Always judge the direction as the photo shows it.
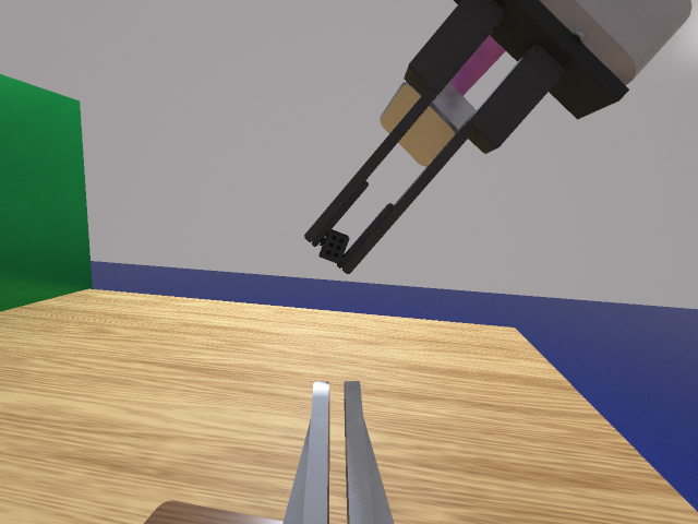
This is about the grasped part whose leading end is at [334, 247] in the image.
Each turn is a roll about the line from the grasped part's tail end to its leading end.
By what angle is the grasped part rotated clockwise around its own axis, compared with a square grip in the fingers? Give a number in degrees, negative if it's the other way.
-19.7
